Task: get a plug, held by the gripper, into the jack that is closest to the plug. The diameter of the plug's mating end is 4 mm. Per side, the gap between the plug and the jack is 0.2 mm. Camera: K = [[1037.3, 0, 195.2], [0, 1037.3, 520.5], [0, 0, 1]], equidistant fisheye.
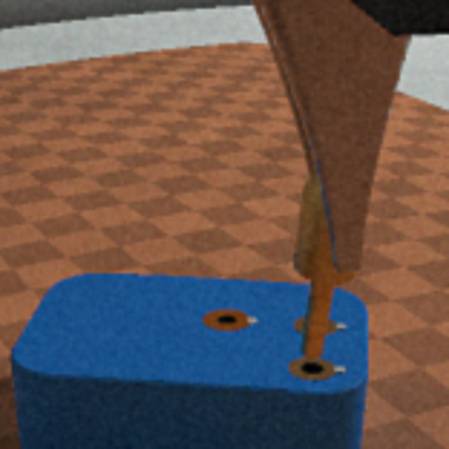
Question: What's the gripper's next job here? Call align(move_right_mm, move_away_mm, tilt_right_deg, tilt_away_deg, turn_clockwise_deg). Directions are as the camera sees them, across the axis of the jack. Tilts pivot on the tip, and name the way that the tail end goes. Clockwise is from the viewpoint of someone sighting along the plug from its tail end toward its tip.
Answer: align(0.4, 5.0, -5, 8, 0)

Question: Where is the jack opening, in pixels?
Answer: [312, 368]

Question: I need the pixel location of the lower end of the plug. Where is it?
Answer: [311, 354]

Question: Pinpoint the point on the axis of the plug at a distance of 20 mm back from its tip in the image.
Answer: [326, 256]

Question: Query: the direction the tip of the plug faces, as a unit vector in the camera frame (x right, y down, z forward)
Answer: [-0.06, 0.69, 0.72]

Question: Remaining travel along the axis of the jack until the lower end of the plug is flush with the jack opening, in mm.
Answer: 5.7 mm

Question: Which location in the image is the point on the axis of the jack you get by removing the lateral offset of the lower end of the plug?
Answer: [314, 341]

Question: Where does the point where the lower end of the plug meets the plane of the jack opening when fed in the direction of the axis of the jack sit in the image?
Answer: [309, 382]

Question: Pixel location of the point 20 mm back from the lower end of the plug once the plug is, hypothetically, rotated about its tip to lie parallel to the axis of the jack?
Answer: [317, 247]

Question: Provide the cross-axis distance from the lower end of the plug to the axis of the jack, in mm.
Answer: 5.0 mm

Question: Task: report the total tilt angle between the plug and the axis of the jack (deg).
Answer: 9°
